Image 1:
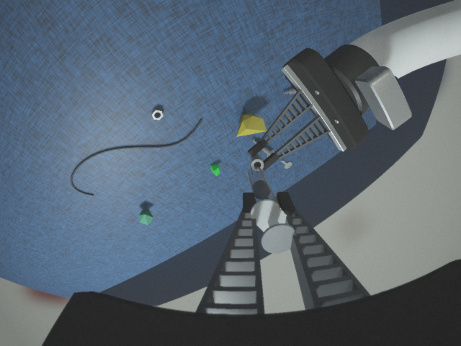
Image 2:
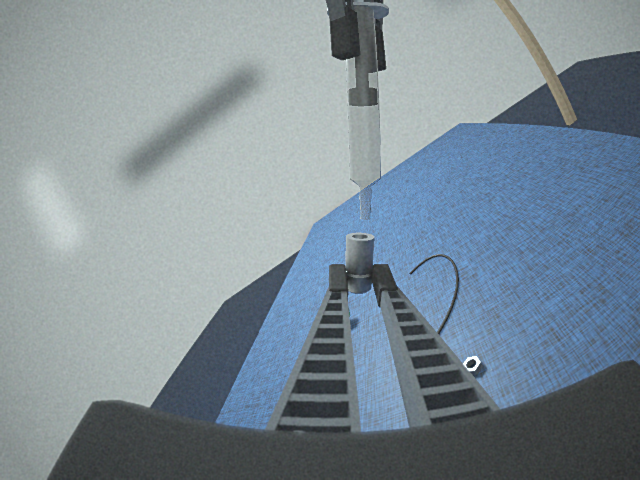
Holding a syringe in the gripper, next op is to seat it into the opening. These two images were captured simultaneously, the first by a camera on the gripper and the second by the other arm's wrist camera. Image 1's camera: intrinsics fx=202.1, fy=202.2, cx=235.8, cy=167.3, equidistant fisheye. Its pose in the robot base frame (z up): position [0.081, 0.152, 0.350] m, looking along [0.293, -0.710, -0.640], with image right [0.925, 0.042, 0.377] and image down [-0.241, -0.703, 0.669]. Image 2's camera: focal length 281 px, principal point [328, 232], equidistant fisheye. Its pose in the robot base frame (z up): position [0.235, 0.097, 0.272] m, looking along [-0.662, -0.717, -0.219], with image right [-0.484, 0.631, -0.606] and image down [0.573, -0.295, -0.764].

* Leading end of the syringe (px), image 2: [365, 218]
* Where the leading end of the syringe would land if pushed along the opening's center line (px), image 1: [252, 165]
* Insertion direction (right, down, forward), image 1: [0.03, -0.29, 0.96]
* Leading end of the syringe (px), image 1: [252, 167]
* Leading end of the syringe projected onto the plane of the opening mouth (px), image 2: [365, 233]
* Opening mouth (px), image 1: [257, 165]
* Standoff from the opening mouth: 0.66 cm
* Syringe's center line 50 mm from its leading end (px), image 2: [362, 96]
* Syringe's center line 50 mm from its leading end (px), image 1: [261, 190]
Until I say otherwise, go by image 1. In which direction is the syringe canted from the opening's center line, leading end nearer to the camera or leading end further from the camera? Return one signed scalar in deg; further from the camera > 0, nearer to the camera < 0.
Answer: -1
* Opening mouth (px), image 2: [360, 236]
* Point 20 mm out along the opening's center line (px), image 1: [259, 171]
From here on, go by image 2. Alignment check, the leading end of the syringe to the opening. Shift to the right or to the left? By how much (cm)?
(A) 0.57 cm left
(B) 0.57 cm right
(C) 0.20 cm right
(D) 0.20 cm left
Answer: D
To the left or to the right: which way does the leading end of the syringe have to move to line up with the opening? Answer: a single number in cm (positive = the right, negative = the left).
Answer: -0.20
